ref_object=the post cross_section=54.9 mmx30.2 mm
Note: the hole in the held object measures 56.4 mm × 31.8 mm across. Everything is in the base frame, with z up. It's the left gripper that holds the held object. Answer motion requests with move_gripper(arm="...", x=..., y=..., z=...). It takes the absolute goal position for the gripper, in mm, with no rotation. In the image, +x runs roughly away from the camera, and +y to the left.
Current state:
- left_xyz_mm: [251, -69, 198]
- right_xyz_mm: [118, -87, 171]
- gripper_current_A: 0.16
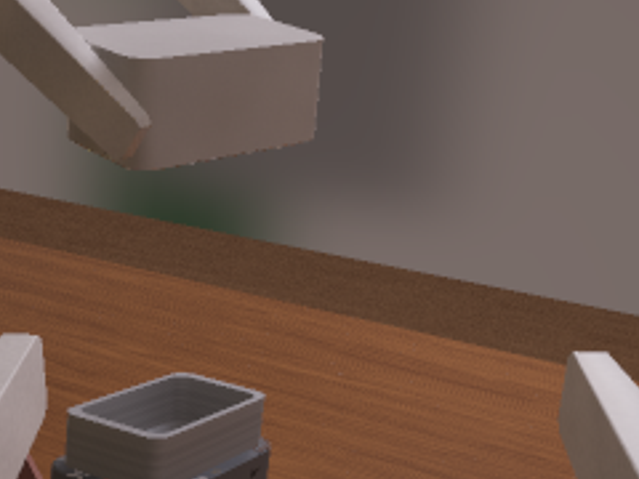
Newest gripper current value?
0.16 A

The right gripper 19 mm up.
move_gripper(arm="right", x=118, y=-87, z=190)
